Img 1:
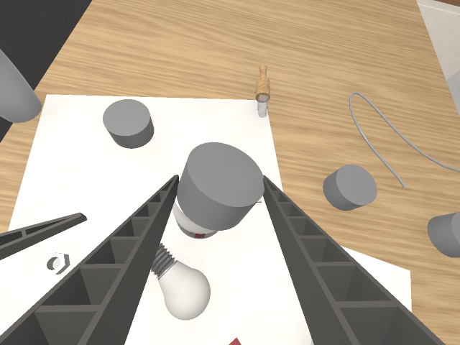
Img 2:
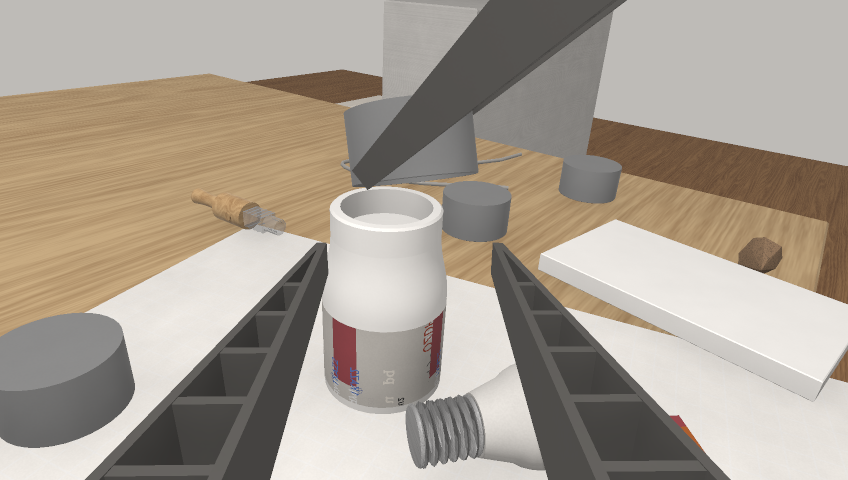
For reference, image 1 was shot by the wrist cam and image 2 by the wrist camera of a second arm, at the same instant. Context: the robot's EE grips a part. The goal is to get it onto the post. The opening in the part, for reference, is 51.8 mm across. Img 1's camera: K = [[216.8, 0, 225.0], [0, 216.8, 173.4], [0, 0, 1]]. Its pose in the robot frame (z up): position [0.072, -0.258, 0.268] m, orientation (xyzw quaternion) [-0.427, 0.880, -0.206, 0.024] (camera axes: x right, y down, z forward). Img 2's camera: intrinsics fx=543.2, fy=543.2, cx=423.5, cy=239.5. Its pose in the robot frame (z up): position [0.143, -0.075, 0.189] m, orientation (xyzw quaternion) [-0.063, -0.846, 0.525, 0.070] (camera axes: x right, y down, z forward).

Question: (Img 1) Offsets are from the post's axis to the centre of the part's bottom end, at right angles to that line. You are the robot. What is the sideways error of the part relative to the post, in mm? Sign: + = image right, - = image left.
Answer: +8.1 mm

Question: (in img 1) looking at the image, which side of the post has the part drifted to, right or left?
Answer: right

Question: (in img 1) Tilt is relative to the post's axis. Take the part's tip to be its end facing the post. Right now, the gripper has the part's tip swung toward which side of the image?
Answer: Left

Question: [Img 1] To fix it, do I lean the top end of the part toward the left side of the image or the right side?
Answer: Left side

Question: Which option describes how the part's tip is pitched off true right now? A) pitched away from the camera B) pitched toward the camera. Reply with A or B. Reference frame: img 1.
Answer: B

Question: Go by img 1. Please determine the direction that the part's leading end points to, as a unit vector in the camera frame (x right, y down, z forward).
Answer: [-0.37, 0.63, 0.68]

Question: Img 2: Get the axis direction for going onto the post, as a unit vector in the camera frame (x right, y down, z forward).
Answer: [-0.05, 0.90, 0.44]

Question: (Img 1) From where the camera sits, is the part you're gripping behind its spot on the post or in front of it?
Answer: In front

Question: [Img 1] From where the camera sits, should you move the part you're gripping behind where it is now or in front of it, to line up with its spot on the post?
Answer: Behind

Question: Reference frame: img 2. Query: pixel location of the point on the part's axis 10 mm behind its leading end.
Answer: (412, 157)

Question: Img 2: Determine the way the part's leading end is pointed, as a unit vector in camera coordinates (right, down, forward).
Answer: [0.11, 0.99, 0.07]

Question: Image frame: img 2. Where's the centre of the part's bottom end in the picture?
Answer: (415, 180)

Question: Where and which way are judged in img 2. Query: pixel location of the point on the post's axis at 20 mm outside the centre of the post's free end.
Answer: (388, 162)

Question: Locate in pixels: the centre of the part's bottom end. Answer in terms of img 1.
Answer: (212, 197)

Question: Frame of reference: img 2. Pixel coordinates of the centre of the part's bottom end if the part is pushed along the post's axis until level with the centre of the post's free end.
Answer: (414, 206)

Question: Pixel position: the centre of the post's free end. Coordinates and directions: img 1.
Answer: (204, 189)

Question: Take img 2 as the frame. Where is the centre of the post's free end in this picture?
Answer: (387, 205)

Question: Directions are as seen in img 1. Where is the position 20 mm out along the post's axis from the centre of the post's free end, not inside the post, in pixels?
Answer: (205, 180)

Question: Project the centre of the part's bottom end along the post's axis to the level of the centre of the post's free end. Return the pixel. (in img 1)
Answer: (211, 201)

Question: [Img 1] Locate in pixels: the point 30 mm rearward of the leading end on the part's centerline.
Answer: (227, 172)

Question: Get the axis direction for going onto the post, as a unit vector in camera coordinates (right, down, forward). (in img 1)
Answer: [-0.13, 0.38, 0.91]

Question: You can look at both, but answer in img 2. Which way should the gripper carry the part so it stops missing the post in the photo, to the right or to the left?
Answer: It should carry it to the left.

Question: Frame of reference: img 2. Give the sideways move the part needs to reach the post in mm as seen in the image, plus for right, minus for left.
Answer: -12.2 mm
